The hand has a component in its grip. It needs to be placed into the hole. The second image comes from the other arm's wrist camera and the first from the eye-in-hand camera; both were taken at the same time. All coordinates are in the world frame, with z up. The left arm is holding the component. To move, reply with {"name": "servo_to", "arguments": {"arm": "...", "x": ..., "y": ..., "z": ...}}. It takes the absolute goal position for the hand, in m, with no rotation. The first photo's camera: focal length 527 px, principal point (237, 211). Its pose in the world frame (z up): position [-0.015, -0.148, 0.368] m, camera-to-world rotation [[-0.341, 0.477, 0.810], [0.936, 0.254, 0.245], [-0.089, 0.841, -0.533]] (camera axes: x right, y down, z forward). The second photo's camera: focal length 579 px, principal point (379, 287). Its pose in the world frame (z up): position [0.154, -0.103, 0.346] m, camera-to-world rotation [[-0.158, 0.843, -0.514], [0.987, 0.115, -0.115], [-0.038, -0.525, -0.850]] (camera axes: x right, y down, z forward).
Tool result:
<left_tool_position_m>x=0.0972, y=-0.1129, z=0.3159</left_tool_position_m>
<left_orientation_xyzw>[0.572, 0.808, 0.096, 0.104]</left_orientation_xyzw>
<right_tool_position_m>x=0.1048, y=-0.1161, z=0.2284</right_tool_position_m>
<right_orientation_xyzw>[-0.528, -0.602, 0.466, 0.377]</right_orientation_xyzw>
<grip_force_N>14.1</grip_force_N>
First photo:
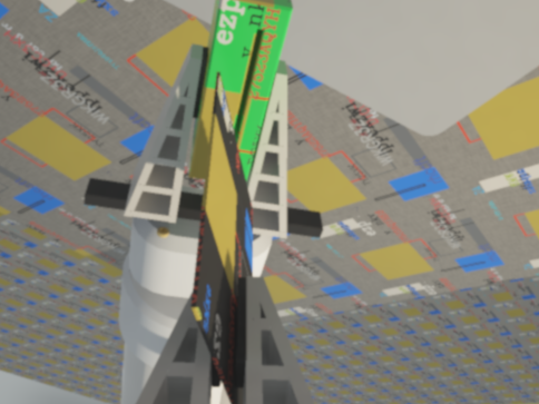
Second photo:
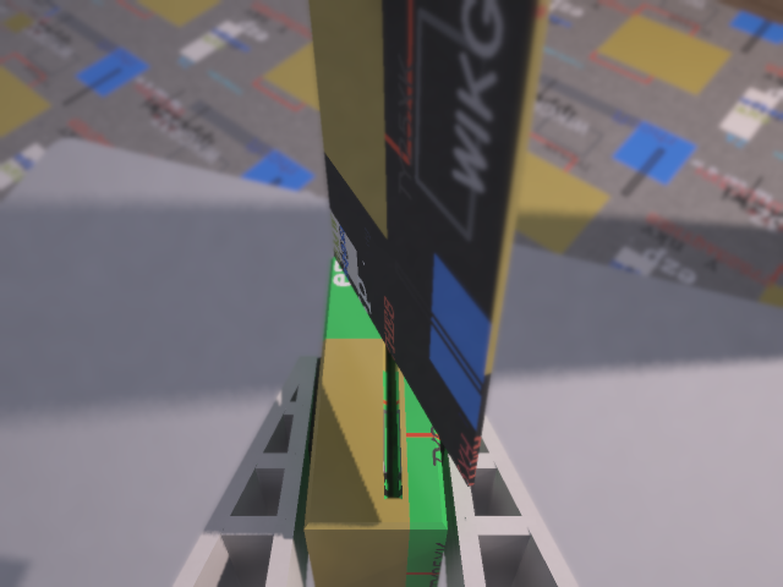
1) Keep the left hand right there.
{"name": "servo_to", "arguments": {"arm": "left", "x": 0.0972, "y": -0.1129, "z": 0.3159}}
